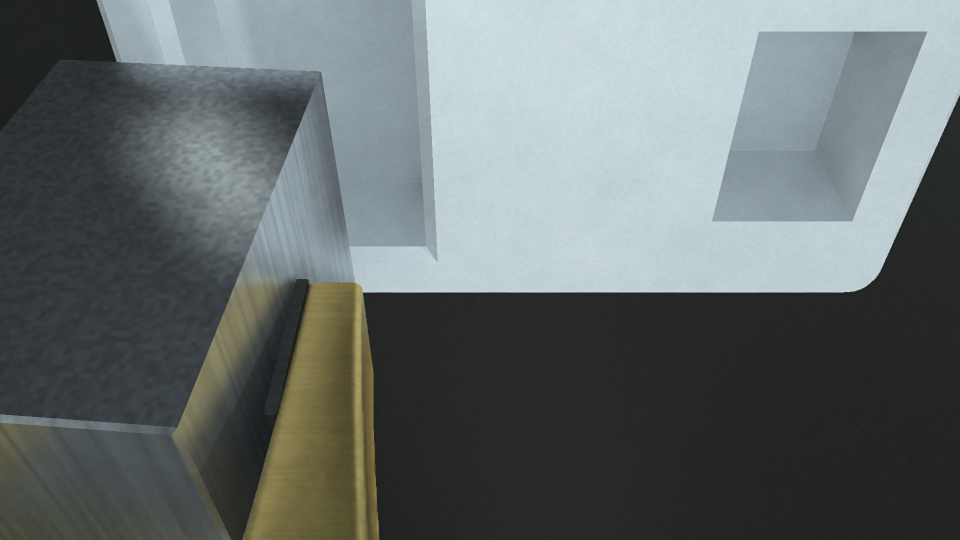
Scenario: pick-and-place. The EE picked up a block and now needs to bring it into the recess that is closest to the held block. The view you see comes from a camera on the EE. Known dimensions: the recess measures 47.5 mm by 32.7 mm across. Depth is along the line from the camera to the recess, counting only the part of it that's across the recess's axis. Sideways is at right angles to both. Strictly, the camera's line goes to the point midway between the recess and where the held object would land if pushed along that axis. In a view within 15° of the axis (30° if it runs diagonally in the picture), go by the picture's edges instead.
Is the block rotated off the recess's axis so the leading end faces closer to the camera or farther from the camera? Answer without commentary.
Closer
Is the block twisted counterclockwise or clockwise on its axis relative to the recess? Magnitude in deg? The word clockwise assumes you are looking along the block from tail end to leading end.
0 deg
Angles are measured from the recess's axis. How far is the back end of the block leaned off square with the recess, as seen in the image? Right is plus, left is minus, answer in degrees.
-3°
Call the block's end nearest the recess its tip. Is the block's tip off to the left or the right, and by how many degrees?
The right, 3°
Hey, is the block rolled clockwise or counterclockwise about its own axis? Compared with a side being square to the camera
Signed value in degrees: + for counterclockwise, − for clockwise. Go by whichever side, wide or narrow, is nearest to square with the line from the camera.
29
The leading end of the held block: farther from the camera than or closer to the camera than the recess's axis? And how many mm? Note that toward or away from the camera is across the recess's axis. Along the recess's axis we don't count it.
Farther, 6.2 mm
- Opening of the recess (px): (308,135)
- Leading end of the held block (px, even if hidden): (233,210)
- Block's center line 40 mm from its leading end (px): (121,462)
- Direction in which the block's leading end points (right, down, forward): [0.09, -0.71, 0.69]
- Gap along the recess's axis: 14.2 mm
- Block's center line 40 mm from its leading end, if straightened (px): (147,451)
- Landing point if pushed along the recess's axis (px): (253,151)
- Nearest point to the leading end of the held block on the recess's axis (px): (292,193)
